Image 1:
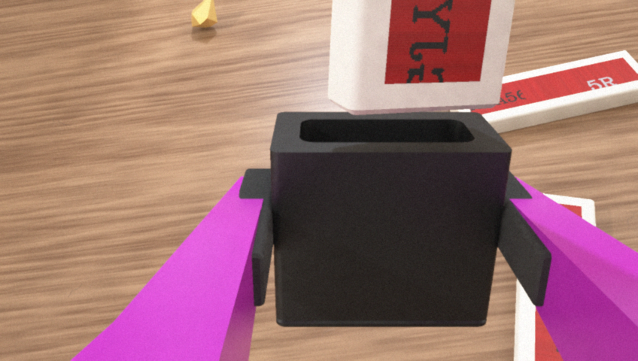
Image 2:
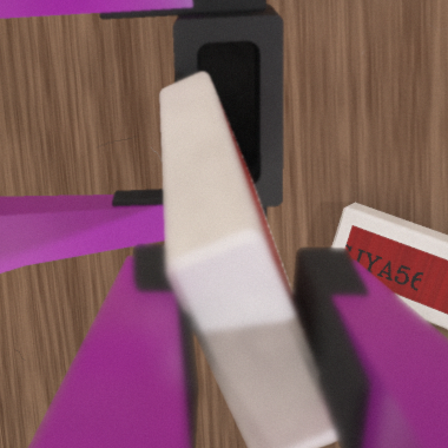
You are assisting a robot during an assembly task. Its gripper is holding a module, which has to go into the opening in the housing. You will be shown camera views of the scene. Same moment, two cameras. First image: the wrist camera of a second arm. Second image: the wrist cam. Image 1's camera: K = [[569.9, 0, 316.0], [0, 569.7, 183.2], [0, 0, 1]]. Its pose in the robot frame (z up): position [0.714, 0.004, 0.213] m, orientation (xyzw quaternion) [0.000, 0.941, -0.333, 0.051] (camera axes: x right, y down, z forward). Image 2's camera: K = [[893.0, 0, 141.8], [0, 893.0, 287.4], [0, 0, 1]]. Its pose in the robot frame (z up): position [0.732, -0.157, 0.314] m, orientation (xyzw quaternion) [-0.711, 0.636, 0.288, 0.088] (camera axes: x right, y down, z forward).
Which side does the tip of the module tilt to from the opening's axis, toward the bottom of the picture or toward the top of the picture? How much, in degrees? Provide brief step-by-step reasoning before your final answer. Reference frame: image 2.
Tip at (208, 142)
50 mm back along its center line: (226, 219)
If it were straight, that would be at (205, 207)
The difference has a component of 11.5 px toward the bottom of the picture
At about 5.97 px/mm, that's 11.5 / 5.97 = 1.9 mm
Its tail end leans asin(1.9 / 50) = 2° that way, so its tip points toward the top of the picture
Answer: 2 deg up
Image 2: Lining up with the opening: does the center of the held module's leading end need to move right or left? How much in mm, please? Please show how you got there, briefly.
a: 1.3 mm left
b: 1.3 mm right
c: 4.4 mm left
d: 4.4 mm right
Tip at (208, 142), opening at (229, 116)
Gap along the axis ≈ 6.1 mm
Pushed straight in, it lands at (208, 136)
Its miss has a component of 20.4 px left
Scale that way ≈ 4.6 px/mm
Offset = 20.4 / 4.6 = 4.4 mm
Answer: d
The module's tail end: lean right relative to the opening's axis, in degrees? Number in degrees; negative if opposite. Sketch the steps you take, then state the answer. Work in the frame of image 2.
Tip at (208, 142)
50 mm back along its center line: (226, 219)
If it were straight, that would be at (205, 207)
The difference has a component of 21.2 px right
At about 6.22 px/mm, that's 21.2 / 6.22 = 3.4 mm
Its tail end leans asin(3.4 / 50) = 4° that way, so its tip points left
Answer: 4
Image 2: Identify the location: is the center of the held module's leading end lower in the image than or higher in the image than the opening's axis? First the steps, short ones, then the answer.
Tip at (208, 142), opening at (229, 116)
Gap along the axis ≈ 6.1 mm
Pushed straight in, it lands at (208, 136)
Its miss has a component of 20.7 px toward the bottom of the picture
Scale that way ≈ 4.57 px/mm
Offset = 20.7 / 4.57 = 4.5 mm
Answer: Lower
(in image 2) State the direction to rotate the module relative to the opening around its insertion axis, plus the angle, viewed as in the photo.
clockwise, 21°
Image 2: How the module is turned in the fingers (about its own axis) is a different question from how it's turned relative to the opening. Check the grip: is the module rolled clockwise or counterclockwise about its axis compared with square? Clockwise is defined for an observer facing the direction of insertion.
Counterclockwise
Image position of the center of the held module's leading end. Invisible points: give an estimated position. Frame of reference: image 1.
(413, 105)
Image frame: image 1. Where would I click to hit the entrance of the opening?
(384, 130)
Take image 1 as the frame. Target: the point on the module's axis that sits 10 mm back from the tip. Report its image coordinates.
(419, 47)
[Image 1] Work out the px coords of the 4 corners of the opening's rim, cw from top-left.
(300, 119), (460, 119), (478, 142), (299, 142)
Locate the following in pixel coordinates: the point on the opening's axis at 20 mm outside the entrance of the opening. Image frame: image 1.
(390, 19)
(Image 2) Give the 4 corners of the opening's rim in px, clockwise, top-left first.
(196, 43), (260, 40), (261, 185), (200, 187)
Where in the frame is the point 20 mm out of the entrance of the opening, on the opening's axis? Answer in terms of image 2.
(230, 134)
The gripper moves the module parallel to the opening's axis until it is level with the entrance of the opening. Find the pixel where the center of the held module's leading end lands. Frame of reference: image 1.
(411, 138)
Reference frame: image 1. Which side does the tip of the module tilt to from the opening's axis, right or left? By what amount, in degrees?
2 deg left
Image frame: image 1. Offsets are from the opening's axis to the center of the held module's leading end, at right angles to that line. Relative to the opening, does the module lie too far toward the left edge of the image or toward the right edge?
It lies too far toward the right edge.
